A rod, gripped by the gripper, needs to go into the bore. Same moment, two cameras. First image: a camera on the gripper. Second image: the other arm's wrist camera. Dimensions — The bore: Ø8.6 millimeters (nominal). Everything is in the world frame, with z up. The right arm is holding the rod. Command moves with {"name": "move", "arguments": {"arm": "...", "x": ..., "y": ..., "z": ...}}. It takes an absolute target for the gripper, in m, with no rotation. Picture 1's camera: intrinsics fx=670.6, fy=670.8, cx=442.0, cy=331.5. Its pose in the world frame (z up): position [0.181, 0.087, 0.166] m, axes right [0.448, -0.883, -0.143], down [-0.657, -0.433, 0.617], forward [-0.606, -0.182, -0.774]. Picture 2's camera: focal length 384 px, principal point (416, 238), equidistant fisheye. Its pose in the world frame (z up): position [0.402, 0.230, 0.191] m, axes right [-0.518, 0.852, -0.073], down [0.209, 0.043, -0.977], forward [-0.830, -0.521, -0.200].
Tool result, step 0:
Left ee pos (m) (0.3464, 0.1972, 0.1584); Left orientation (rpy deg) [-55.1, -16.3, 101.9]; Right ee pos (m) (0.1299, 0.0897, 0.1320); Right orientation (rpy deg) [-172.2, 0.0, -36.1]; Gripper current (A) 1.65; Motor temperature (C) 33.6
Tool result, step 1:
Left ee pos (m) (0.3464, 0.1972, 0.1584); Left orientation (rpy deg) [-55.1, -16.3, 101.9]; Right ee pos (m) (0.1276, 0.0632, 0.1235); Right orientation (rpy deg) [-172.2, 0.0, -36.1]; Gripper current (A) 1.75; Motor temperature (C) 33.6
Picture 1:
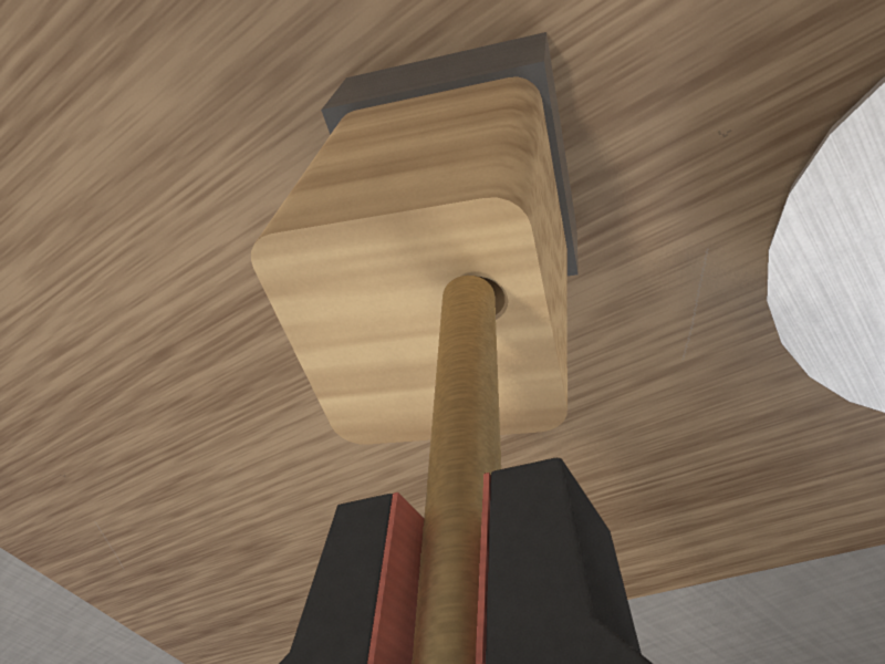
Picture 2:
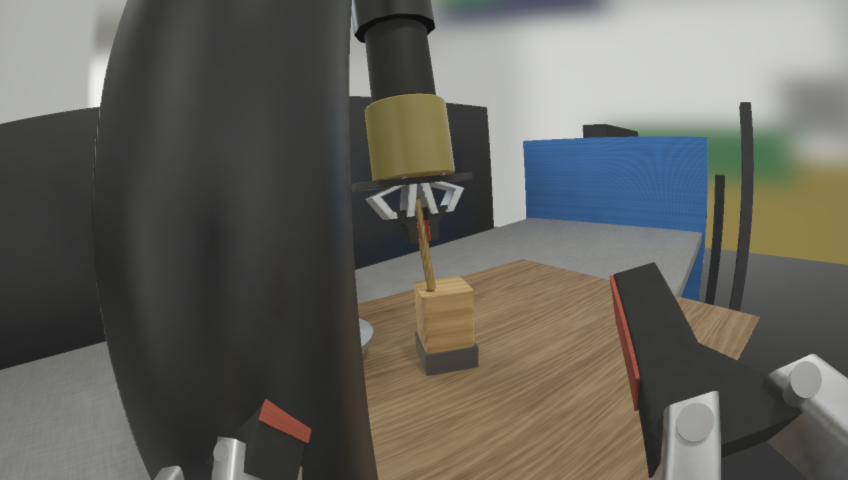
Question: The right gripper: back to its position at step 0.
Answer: {"name": "move", "arguments": {"arm": "right", "x": 0.1299, "y": 0.0897, "z": 0.1320}}

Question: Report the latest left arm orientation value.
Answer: [-55.1, -16.3, 101.9]

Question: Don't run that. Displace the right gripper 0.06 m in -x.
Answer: {"name": "move", "arguments": {"arm": "right", "x": 0.0676, "y": 0.0632, "z": 0.1235}}
